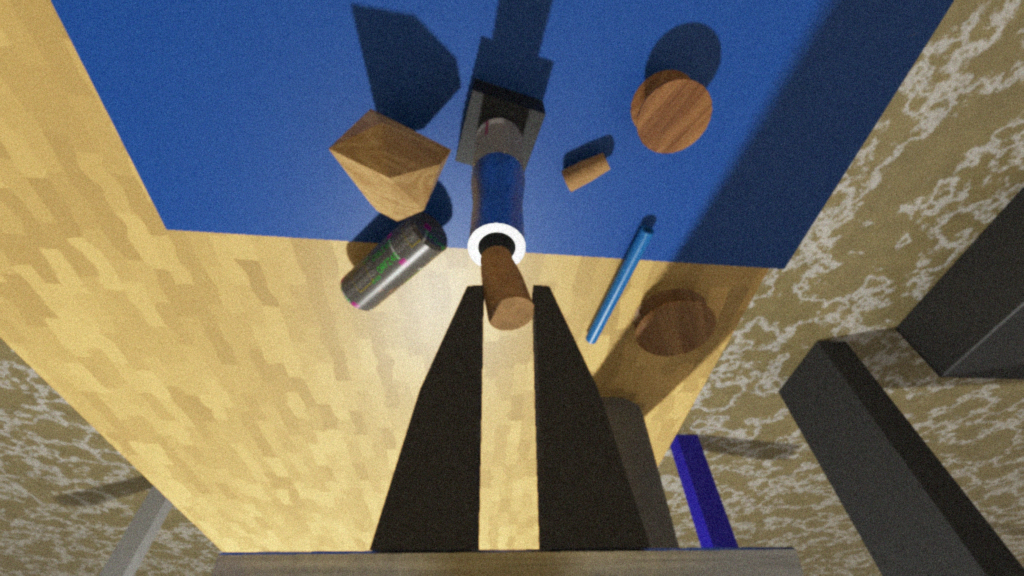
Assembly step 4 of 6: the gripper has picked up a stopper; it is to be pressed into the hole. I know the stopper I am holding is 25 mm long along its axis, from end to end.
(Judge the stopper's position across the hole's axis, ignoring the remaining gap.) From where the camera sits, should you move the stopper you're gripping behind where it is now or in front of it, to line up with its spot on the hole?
Behind
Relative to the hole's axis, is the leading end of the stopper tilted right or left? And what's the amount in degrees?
11° left
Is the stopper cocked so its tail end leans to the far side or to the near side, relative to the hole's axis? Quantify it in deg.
3° to the far side
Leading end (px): [495, 258]
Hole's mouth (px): [496, 247]
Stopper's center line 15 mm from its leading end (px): [504, 289]
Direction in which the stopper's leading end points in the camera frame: [-0.20, -0.68, 0.70]
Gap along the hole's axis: 13 mm
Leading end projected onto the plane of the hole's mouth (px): [496, 236]
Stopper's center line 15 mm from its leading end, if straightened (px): [494, 288]
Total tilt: 11°
